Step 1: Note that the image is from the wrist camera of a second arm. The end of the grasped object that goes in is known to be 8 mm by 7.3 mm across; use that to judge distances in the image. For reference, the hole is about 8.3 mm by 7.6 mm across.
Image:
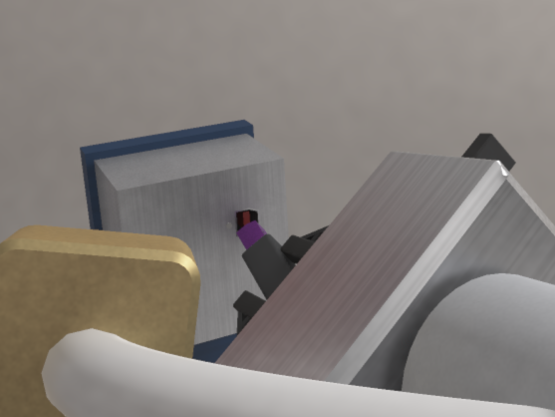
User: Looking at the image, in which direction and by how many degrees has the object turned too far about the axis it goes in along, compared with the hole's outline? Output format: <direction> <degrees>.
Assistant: counterclockwise 37
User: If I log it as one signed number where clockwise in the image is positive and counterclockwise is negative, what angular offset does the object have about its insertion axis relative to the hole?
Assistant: -37°
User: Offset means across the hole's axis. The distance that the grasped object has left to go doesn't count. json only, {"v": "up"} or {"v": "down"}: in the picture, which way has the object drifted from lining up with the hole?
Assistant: {"v": "down"}
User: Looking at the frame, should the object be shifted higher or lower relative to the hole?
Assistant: Higher
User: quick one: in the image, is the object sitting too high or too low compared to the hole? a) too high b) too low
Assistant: b
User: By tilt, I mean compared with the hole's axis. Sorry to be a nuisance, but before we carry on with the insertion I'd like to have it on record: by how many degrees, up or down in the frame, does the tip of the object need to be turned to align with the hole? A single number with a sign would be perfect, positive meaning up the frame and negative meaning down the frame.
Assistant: -15°
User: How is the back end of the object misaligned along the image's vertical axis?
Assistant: Tilted down
